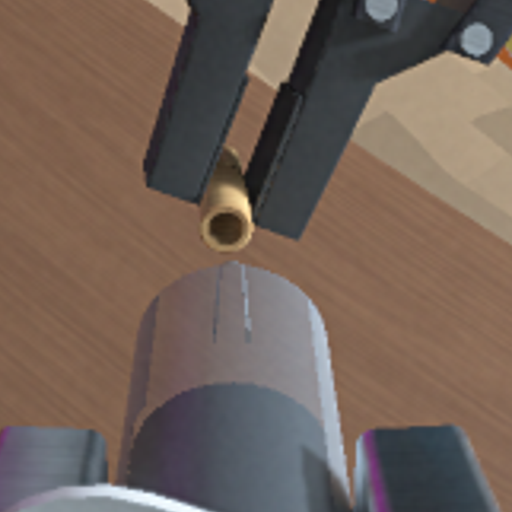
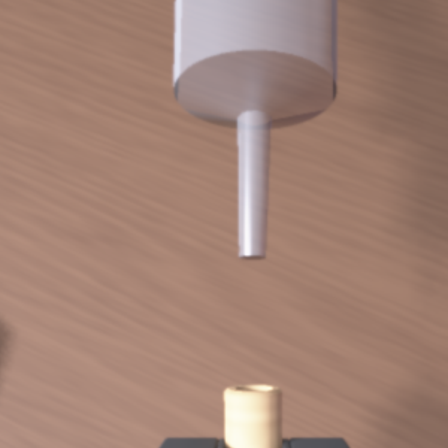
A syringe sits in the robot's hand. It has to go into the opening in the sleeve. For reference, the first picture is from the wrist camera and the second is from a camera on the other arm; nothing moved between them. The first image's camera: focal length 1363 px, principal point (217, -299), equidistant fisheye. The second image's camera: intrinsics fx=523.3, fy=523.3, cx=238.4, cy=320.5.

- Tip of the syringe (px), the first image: (231, 272)
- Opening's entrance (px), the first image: (225, 229)
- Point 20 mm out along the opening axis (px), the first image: (232, 281)
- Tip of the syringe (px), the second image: (252, 257)
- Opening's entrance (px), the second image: (253, 388)
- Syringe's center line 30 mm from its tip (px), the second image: (255, 34)
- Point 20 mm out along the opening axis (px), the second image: (252, 234)
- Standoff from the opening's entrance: 17.0 mm
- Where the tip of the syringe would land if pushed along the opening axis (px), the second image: (253, 388)
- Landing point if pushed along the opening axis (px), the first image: (225, 229)
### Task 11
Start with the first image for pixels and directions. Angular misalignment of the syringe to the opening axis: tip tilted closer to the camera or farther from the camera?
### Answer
Closer
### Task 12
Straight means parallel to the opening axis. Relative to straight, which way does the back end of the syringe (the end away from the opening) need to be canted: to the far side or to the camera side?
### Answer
Camera side
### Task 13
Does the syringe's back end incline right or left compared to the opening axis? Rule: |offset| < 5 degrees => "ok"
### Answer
ok
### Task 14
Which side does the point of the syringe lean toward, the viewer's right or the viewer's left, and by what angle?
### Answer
The viewer's right, 2.9°
